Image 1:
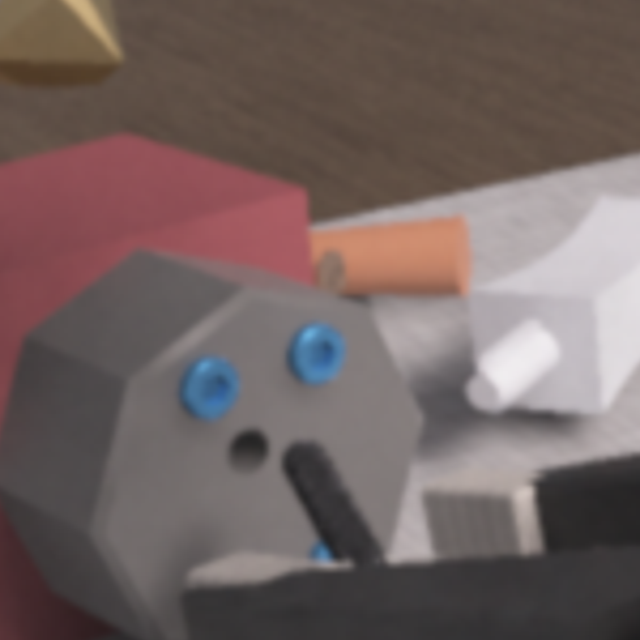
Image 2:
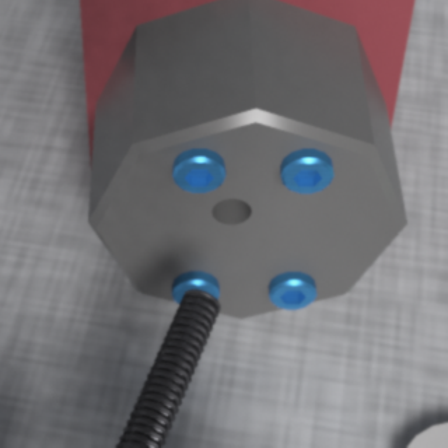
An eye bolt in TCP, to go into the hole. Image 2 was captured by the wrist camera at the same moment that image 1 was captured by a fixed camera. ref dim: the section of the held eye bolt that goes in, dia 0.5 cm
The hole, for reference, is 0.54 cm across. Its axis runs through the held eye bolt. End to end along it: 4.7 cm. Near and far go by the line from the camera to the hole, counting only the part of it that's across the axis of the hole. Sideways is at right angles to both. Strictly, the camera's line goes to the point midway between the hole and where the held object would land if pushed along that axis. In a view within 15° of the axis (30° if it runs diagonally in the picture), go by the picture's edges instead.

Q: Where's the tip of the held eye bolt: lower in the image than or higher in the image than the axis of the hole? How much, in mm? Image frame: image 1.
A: Higher, 1.6 mm
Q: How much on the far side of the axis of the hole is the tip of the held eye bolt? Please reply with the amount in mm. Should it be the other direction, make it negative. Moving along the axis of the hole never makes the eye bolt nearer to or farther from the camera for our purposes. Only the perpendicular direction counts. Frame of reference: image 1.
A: -6.5
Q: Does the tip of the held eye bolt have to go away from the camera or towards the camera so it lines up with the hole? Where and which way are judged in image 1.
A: Away
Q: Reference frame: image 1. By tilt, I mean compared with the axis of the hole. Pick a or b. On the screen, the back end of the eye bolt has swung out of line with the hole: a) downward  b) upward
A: a
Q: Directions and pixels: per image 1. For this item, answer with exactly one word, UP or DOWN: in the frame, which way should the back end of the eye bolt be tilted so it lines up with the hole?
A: UP
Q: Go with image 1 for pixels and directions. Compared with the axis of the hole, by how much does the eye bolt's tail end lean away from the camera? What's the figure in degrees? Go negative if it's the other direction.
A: -15
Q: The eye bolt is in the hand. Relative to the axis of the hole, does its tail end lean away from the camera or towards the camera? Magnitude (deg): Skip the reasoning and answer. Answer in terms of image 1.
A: Towards, 15°
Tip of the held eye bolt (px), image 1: [303, 459]
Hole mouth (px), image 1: [248, 451]
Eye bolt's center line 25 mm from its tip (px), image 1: [359, 559]
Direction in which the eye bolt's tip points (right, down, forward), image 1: [-0.37, -0.22, 0.90]
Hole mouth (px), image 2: [231, 212]
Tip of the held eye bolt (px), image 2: [202, 300]
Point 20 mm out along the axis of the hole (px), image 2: [237, 335]
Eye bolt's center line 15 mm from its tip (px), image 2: [157, 406]
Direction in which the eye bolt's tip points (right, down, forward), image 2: [0.36, -0.70, 0.62]
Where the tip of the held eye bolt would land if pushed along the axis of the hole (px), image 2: [200, 186]
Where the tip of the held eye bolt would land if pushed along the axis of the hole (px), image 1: [210, 419]
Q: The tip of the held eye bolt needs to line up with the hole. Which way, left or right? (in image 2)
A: Right
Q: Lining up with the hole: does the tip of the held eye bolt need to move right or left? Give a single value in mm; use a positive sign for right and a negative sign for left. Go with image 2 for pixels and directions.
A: 4.1
